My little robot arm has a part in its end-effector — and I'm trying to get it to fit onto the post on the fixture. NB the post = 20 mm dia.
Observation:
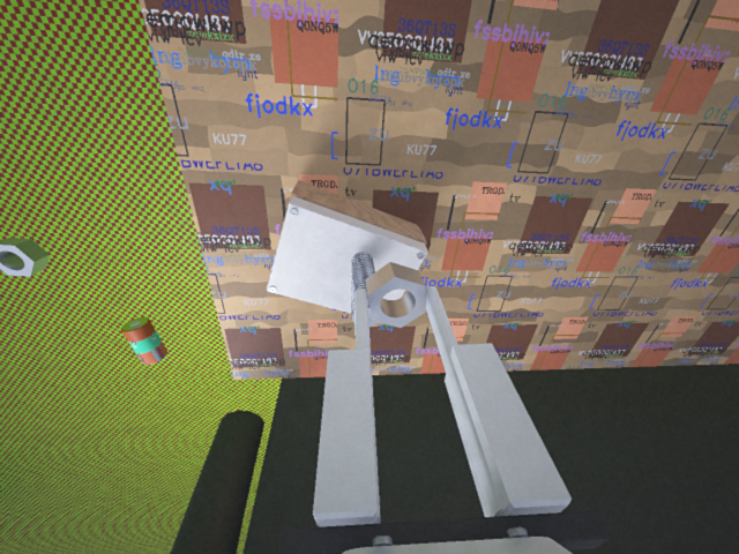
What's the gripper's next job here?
Swing the part's back end 2 deg left and 2 deg farther from the camera, pivoting on its leading end. Shift the part 20 mm left and 25 mm farther from the camera. Then slide it straight on.

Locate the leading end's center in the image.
[393, 287]

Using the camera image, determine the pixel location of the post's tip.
[366, 317]

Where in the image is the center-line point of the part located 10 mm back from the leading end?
[395, 296]

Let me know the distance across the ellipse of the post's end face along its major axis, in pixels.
27

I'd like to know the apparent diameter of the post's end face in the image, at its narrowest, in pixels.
20

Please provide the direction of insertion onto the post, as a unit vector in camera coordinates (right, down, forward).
[-0.05, -0.57, 0.82]

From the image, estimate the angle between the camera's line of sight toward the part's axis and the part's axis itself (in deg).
36

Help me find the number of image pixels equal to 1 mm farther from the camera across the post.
1.1

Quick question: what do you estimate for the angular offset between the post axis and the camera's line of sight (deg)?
43

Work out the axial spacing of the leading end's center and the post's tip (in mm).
3

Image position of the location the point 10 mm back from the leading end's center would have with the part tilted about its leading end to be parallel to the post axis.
[395, 297]

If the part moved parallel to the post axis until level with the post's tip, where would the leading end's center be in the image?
[392, 284]
